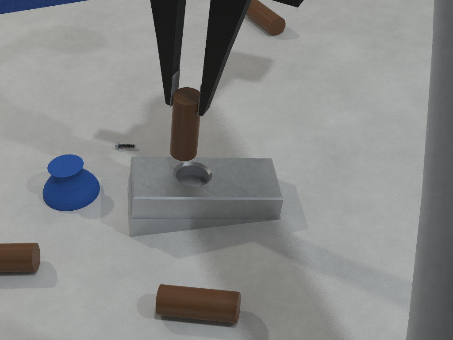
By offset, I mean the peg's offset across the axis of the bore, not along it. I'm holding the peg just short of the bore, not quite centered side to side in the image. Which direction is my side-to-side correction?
Rightward.

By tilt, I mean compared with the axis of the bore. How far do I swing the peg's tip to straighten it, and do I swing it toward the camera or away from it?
5°, toward the camera

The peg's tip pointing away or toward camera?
away

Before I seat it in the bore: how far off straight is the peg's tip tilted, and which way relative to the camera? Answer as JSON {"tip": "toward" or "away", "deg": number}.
{"tip": "away", "deg": 5}

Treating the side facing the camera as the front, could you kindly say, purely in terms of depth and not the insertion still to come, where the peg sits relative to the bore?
Behind it

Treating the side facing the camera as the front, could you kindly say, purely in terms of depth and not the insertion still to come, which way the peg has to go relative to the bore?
Toward the front
